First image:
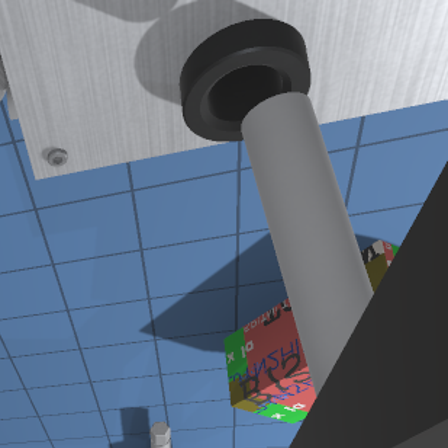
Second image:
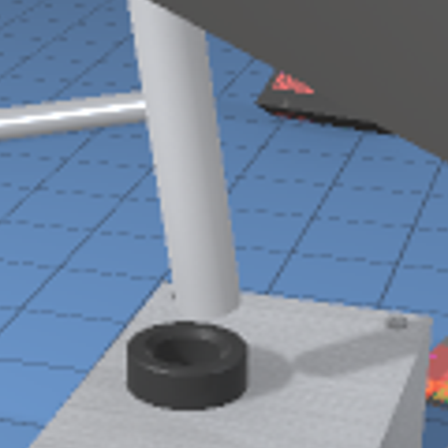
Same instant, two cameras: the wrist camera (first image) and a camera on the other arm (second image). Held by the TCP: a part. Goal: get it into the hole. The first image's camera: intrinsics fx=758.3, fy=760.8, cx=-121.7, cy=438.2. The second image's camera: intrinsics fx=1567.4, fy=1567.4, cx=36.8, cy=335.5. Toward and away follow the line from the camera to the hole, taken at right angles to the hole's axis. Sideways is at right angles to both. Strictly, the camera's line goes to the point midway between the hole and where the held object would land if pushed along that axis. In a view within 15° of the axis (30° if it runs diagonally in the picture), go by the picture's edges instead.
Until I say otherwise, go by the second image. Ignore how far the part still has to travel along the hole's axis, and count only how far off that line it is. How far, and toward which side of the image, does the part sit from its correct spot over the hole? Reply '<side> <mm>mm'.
right 3.3mm
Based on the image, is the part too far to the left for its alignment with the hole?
No
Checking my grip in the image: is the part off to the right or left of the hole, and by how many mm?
Right, 3.3 mm
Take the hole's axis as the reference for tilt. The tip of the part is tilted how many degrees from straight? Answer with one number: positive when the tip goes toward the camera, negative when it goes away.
-5°
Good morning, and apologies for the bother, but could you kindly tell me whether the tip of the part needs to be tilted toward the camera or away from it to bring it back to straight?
Toward
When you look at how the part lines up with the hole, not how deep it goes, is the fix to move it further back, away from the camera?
Yes
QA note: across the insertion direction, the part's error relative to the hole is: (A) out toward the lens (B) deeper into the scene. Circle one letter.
A
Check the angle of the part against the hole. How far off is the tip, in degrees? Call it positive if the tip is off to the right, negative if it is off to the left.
+8°
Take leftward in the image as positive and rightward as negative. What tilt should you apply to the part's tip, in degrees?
8°
